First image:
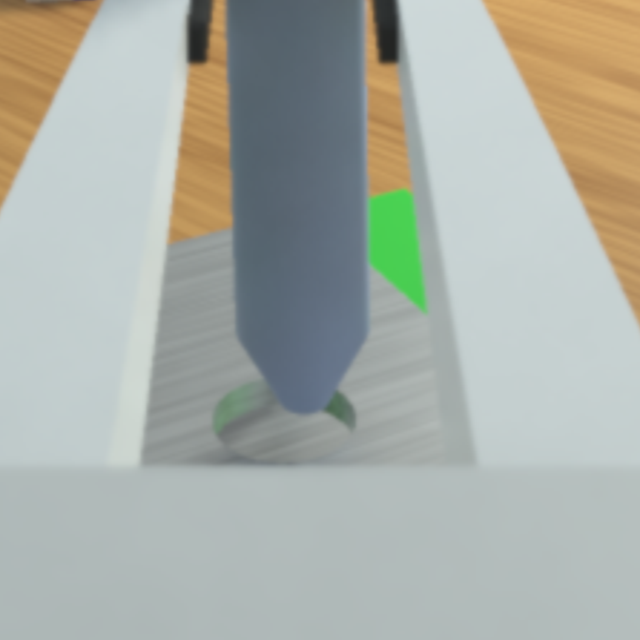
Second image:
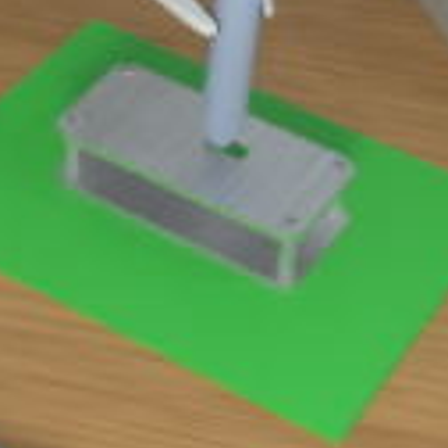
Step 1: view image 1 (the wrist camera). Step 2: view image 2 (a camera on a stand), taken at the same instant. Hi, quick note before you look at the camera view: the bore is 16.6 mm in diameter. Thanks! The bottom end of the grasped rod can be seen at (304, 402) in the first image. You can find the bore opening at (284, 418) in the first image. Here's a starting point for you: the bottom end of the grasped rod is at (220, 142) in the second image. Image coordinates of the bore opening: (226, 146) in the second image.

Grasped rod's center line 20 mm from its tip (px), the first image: (300, 238)
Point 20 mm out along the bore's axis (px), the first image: (282, 261)
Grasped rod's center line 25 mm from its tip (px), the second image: (227, 89)
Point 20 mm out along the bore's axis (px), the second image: (229, 102)
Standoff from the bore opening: 2.4 mm
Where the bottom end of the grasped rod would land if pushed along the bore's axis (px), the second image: (219, 147)
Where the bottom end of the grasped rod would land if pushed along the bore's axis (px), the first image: (304, 420)
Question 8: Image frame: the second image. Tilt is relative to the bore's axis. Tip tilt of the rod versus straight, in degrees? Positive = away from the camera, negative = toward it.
+3°
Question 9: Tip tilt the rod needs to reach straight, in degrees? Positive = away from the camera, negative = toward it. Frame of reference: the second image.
-3°
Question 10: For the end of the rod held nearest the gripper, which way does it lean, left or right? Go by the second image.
right
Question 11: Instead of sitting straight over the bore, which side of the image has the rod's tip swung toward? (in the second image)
Left
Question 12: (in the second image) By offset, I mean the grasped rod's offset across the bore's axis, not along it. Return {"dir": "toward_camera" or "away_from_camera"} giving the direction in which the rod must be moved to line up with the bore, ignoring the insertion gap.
{"dir": "away_from_camera"}
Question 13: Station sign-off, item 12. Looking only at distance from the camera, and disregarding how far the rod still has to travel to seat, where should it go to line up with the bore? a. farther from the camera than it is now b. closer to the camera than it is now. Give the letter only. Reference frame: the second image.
a
